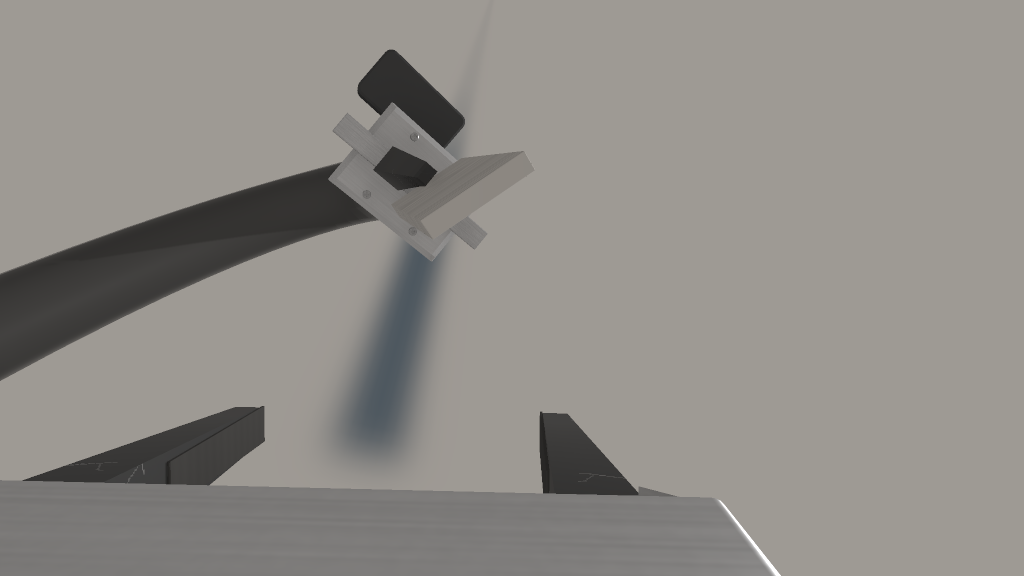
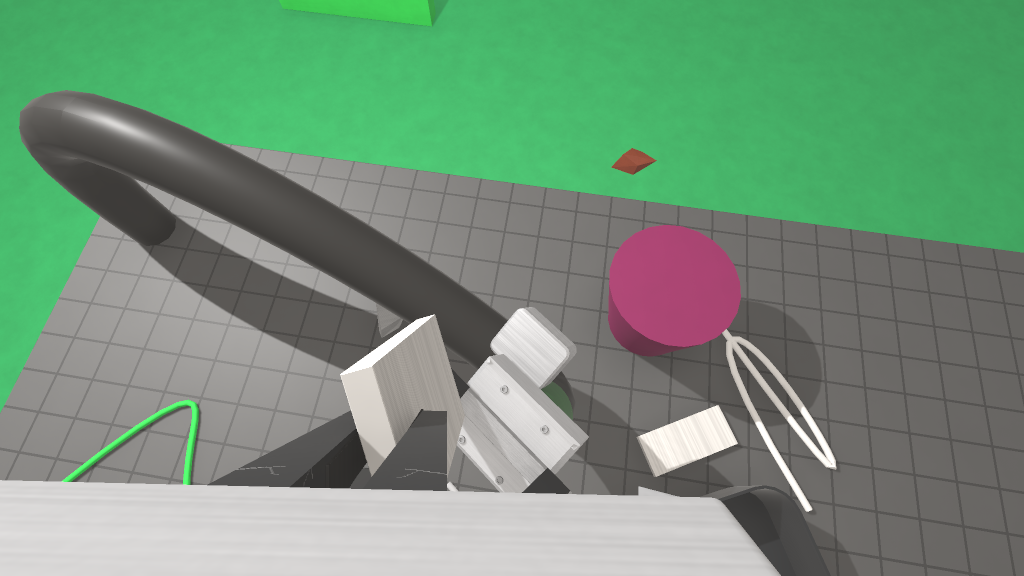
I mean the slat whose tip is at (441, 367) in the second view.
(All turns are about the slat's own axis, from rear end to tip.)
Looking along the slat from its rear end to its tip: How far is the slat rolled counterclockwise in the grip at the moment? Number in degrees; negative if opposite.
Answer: 17
